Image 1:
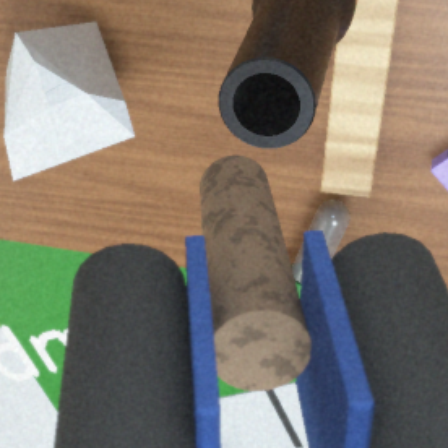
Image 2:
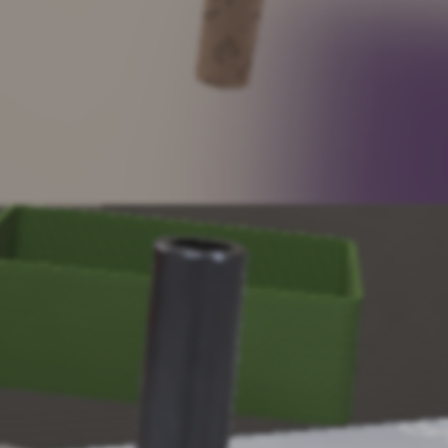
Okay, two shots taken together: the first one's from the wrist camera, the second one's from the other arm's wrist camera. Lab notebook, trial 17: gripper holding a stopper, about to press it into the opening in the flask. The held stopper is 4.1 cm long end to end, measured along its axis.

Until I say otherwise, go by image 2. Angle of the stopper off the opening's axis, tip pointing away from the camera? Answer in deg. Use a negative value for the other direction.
15
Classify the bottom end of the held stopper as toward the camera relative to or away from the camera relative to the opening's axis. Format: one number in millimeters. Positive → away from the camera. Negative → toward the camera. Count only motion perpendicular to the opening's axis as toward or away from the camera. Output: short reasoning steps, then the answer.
Image 2: tip at (222, 79), opening at (201, 245)
Image 1: tip at (233, 186), opening at (266, 105)
Let g be the gap along the axis, d the offset away from image 2's camera, and s the offset to the right in image 2
s ≈ 1.0 mm
In image 2 it looks 31.0 mm out along the axis: 0.98 g + 0.19 d = 31.0
In image 1 it looks -0.3 mm across the axis (right is positive): -0.98 d - 0.17 s = -0.3
Solving: g = 31.6 mm, d = 0.1 mm
So: 0.1
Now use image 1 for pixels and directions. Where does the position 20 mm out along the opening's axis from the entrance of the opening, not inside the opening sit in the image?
(247, 156)
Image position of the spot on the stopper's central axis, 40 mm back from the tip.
(259, 348)
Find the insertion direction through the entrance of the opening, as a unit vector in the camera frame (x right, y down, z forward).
[0.24, -0.58, 0.78]
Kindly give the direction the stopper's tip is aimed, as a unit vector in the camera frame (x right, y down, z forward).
[-0.01, -0.57, 0.82]
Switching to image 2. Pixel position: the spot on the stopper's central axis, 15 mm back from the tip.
(233, 5)
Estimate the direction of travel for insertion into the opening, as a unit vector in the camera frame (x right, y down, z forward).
[-0.10, 0.99, -0.06]
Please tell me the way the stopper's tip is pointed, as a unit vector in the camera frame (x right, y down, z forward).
[-0.14, 0.97, 0.20]
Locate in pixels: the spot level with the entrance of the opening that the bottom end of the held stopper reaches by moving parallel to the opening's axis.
(206, 245)
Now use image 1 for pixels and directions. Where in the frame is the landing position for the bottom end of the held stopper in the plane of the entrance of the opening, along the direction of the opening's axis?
(266, 100)
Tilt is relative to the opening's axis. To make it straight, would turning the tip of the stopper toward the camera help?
Yes
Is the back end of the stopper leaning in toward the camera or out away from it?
toward
